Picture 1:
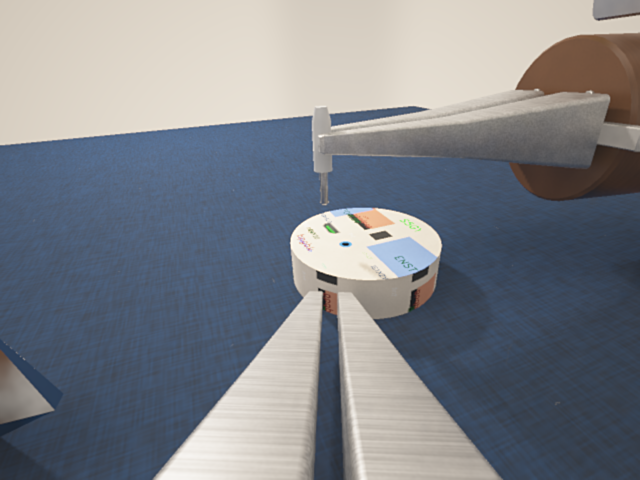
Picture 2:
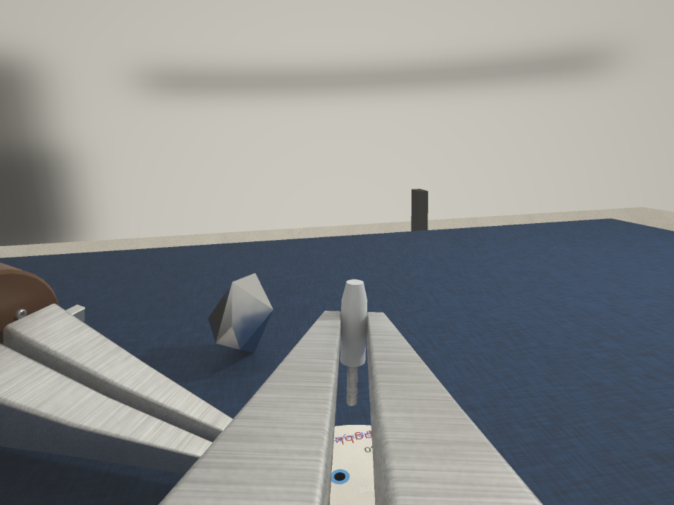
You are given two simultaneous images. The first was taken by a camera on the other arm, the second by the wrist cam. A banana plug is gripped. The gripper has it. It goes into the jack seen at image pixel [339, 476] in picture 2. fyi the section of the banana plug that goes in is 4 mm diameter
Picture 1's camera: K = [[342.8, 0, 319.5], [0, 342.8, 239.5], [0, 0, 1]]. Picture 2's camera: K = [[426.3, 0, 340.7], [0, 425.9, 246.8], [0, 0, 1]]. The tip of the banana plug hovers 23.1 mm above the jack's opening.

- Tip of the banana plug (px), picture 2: (351, 403)
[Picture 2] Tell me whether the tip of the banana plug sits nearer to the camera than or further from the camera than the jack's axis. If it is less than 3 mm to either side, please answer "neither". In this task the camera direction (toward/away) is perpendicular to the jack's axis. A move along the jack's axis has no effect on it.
Further
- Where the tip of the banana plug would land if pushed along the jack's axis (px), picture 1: (325, 242)
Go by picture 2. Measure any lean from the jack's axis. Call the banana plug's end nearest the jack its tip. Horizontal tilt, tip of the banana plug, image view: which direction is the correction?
Right
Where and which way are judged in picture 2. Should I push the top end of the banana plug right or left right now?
Left
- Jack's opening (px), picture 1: (345, 244)
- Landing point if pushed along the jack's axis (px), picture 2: (353, 456)
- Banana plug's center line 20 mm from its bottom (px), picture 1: (323, 166)
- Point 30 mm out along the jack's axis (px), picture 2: (336, 404)
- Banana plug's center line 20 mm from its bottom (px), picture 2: (352, 355)
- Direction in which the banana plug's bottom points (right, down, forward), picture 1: [0.04, 0.90, 0.43]
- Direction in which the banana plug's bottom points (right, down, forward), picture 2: [-0.02, 0.97, 0.23]
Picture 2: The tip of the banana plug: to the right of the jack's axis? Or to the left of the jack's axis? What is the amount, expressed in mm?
5.3 mm right
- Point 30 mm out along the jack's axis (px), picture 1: (345, 193)
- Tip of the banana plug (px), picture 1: (324, 203)
